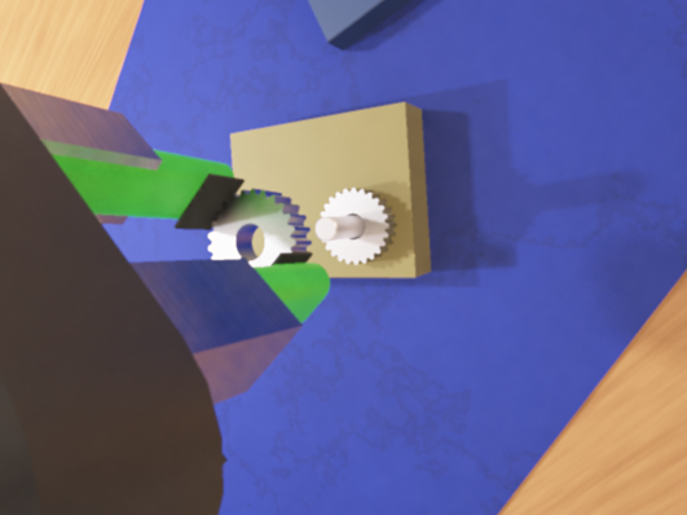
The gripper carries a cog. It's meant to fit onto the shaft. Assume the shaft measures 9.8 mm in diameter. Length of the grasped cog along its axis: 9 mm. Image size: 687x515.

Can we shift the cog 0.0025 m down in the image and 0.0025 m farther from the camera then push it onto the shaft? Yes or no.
No. That move goes the wrong way. Swing the cog's rear end 4° down in the image, pivoting on its leading end. Shift the cog 0.0025 m up in the image and 0.0025 m farther from the camera. Then push it straight on.
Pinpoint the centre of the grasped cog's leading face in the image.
[267, 242]
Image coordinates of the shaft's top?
[325, 229]
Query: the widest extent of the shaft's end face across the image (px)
22
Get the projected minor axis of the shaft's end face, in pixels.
19
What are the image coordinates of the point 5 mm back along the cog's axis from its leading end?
[257, 242]
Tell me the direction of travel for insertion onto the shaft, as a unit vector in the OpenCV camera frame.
[0.53, -0.05, 0.85]
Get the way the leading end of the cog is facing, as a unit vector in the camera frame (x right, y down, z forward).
[0.53, 0.02, 0.85]
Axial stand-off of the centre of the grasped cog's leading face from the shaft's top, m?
0.0440 m
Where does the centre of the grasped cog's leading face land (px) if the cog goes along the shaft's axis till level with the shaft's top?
[331, 234]
